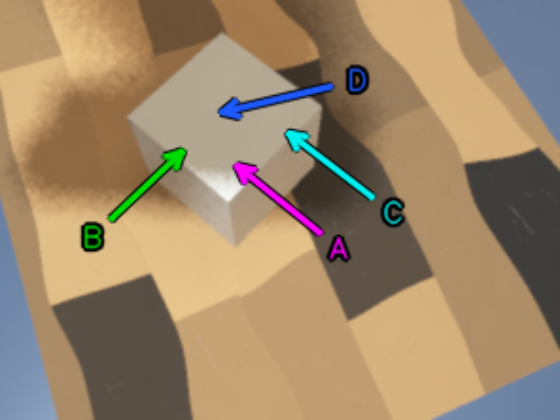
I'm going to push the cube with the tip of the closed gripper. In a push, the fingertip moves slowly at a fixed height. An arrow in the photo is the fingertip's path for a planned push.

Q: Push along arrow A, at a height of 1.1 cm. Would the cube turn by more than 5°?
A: No
